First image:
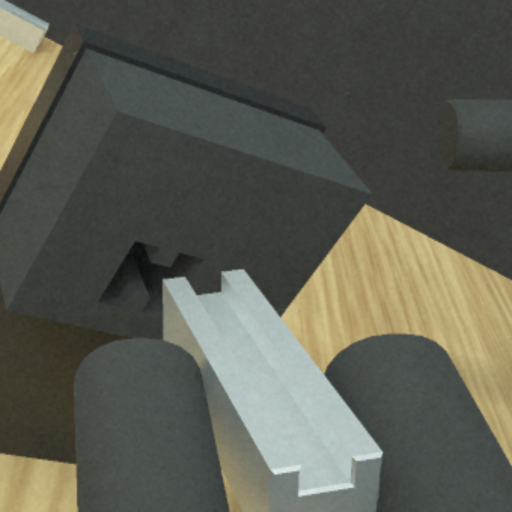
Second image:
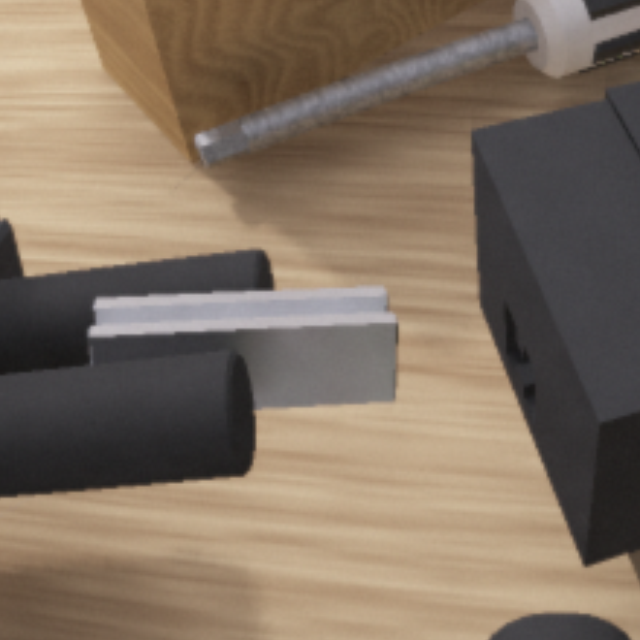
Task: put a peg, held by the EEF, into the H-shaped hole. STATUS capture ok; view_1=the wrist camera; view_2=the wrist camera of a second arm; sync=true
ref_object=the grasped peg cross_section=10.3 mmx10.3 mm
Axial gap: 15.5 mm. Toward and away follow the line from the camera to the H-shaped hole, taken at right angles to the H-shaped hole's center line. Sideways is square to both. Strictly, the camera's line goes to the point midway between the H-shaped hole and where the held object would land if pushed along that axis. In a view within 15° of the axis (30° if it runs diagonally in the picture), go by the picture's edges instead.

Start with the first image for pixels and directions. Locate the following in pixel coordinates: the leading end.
(202, 309)
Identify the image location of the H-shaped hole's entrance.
(150, 280)
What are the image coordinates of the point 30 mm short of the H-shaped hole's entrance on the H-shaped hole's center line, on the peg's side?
(223, 450)
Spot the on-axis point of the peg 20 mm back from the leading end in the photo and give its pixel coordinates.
(261, 406)
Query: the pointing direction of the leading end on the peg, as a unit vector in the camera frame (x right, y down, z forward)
[-0.15, -0.34, 0.93]
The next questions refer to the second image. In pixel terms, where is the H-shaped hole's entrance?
(520, 362)
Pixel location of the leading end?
(390, 343)
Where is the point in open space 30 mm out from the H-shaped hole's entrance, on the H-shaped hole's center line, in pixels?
(289, 428)
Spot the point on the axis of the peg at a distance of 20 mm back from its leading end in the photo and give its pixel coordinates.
(222, 351)
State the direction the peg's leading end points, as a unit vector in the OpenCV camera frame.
[0.95, -0.05, 0.29]
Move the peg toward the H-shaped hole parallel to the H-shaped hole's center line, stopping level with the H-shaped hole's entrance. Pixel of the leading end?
(513, 309)
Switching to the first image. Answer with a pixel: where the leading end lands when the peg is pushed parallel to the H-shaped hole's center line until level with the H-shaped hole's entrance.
(165, 233)
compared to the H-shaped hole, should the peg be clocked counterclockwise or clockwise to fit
clockwise
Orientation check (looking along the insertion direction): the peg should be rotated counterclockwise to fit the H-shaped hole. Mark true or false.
False
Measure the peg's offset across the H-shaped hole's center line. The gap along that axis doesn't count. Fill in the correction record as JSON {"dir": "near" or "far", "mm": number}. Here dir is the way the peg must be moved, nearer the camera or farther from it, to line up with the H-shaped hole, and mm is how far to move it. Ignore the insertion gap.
{"dir": "far", "mm": 7}
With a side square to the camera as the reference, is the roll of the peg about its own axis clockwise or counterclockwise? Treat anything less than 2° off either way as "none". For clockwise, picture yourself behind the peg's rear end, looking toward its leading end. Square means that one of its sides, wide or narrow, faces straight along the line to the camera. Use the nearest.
Clockwise
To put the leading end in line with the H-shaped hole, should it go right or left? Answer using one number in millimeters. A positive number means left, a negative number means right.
5
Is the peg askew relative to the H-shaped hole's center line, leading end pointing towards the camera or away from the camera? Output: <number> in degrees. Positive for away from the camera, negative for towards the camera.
13.2
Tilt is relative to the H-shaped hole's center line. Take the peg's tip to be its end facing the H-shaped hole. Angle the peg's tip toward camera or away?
toward
